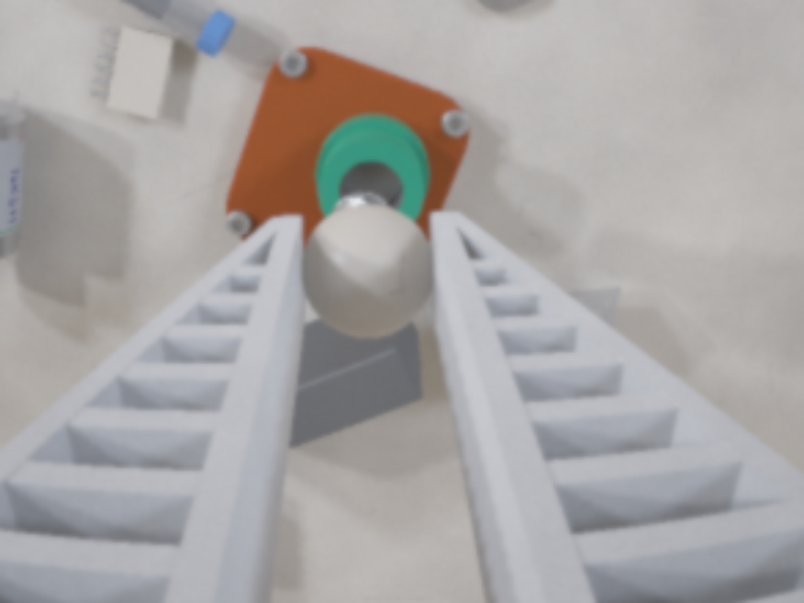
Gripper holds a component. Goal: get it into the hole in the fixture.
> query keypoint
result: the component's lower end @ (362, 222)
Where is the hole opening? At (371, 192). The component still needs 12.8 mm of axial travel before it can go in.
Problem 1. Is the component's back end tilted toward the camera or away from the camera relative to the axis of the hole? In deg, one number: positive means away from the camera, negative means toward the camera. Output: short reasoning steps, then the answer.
If it were straight, the component would be seen about 18° from end-on
It's seen about 17° from end-on
Its back end leans 18 - 17 = 1° toward the camera, so its leading end points away from the camera
So: -1
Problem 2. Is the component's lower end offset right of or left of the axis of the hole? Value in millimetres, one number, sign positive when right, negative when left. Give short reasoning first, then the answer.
Leading end at (362, 222), hole at (371, 192)
Gap along the axis ≈ 12.8 mm
Pushed straight in, it lands at (364, 205)
Its miss has a component of 5.6 px left
Scale that way ≈ 4.39 px/mm
Offset = 5.6 / 4.39 = 1.3 mm
So: -1.3
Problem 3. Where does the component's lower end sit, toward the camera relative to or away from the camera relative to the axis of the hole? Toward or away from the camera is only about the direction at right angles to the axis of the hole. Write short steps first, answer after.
Leading end at (362, 222), hole at (371, 192)
Gap along the axis ≈ 12.8 mm
Pushed straight in, it lands at (364, 205)
Its miss has a component of 13.5 px away from the camera
Scale that way ≈ 4.22 px/mm
Offset = 13.5 / 4.22 = 3.2 mm
So: away
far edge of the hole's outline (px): (367, 223)
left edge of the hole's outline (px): (338, 189)
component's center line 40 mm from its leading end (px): (370, 294)
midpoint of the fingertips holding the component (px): (367, 261)
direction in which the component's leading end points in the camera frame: [-0.05, -0.23, 0.97]
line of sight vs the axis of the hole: 16°
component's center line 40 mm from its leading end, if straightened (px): (353, 296)
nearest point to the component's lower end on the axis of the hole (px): (369, 208)
